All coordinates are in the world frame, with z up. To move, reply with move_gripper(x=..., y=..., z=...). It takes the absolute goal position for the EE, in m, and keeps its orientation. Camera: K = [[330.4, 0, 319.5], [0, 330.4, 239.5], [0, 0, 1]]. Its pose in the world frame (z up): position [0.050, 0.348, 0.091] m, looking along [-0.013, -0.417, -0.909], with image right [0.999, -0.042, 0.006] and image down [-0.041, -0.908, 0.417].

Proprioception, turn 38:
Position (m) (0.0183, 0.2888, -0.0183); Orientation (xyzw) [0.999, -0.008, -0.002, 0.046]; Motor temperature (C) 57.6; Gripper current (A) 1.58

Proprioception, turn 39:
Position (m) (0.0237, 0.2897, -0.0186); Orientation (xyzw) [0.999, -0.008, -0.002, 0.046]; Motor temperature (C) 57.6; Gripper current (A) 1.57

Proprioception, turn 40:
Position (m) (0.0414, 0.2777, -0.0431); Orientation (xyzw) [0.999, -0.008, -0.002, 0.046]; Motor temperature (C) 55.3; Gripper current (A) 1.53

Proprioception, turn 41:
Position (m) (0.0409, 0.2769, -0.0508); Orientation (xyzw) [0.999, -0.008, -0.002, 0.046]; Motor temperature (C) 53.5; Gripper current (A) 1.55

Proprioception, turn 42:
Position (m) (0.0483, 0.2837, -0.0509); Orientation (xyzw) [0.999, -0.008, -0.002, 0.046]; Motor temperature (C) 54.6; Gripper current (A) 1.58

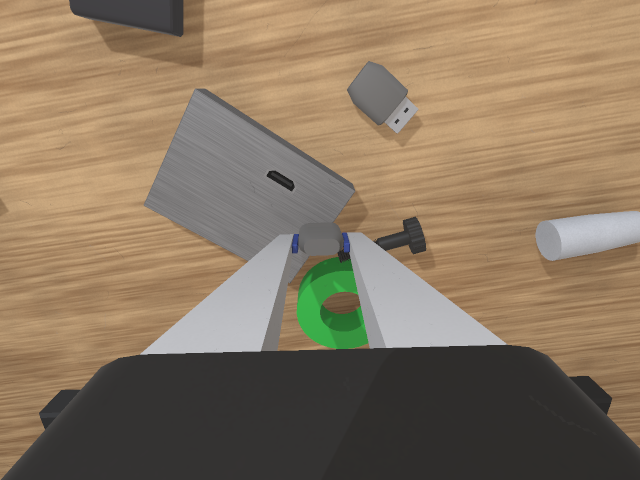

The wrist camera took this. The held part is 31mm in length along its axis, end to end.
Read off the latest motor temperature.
54.6 C

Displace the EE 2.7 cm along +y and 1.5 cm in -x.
move_gripper(x=0.0333, y=0.3107, z=-0.0509)

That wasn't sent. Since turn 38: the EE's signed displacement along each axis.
(0.0300, -0.0051, -0.0326)
